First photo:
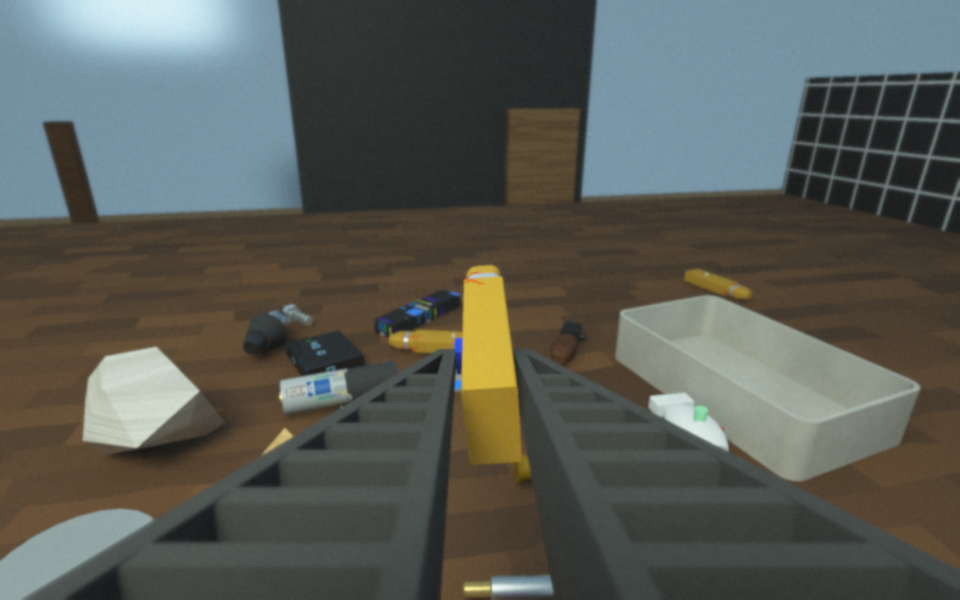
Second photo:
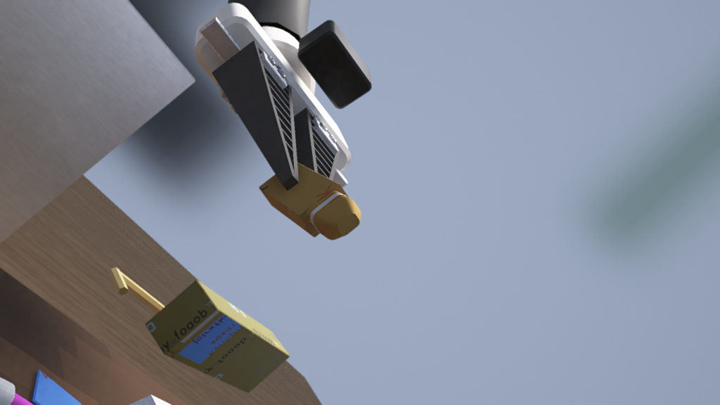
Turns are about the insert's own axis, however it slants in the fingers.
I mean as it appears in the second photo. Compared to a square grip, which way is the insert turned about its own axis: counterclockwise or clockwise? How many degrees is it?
Clockwise, 5°
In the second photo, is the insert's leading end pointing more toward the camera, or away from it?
Toward
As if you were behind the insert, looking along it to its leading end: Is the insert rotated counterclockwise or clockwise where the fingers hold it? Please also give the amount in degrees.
Counterclockwise, 5°
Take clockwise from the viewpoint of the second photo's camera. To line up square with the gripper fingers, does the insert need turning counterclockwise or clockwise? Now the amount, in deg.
Counterclockwise, 5°
